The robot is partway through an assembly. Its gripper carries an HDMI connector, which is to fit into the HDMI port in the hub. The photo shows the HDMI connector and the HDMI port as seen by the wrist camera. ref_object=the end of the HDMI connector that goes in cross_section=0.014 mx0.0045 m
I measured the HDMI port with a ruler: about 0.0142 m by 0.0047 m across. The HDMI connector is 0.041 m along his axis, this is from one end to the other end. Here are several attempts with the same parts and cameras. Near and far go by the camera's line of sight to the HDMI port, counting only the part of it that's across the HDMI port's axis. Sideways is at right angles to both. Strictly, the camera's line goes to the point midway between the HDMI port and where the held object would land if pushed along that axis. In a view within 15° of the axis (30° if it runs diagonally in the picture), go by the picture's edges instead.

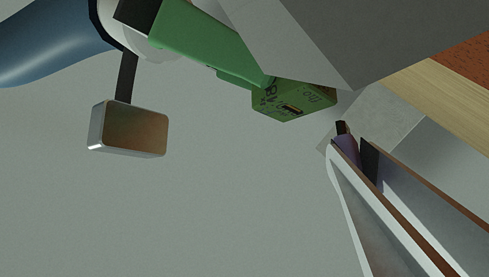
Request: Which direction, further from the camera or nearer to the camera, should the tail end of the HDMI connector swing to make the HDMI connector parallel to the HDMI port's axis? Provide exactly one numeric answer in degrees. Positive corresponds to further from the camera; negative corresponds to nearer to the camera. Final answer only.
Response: 7
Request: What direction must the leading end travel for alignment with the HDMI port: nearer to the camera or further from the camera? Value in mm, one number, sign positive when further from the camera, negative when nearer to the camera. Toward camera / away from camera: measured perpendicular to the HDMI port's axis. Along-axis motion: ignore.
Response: -25.2
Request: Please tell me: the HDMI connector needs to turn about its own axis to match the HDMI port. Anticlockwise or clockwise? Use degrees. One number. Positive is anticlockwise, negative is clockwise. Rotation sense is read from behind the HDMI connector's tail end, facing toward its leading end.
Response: 12
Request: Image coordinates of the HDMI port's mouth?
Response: (293,109)
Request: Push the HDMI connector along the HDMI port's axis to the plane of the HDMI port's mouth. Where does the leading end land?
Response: (342,123)

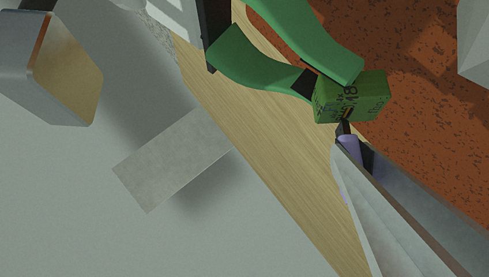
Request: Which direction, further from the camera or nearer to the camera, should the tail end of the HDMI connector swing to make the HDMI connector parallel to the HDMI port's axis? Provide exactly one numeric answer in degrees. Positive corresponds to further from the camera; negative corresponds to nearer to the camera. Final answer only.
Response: 1
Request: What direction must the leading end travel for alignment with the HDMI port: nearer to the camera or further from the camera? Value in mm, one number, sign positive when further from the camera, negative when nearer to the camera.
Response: -6.0
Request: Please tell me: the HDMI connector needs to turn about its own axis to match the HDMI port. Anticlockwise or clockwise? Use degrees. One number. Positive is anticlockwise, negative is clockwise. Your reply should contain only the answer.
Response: 0
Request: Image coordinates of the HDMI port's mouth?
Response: (346,114)
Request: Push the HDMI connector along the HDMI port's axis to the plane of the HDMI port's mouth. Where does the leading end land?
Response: (341,120)

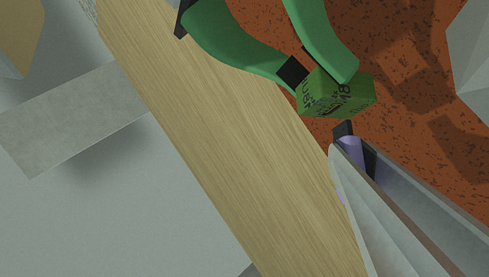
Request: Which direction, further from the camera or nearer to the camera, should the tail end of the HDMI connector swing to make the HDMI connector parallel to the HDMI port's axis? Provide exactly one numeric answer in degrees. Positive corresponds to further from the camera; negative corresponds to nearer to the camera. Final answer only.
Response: 1
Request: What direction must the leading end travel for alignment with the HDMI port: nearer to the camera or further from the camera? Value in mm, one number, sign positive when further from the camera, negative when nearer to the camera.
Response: -5.0
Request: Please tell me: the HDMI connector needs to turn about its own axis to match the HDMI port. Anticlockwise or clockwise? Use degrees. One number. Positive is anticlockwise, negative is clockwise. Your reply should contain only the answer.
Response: -2
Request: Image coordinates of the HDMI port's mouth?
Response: (331,110)
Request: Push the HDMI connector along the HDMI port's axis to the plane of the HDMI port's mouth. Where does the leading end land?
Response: (340,112)

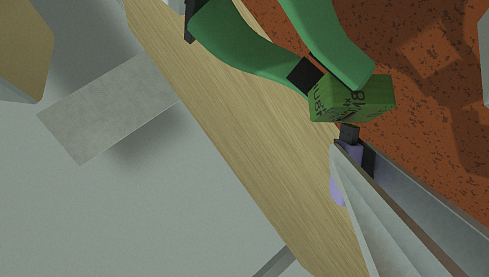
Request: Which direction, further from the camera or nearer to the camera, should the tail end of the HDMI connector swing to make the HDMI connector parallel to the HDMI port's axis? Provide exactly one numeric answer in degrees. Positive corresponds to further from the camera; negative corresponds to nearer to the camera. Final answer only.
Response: -23
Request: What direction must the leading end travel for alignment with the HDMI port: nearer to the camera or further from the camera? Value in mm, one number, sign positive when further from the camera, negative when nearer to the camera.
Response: -4.5
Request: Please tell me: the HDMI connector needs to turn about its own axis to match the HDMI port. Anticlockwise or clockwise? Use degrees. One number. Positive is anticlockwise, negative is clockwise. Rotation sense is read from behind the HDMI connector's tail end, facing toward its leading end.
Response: -2
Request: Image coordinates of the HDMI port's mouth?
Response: (346,116)
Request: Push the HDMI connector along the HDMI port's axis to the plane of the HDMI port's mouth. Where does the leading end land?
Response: (350,118)
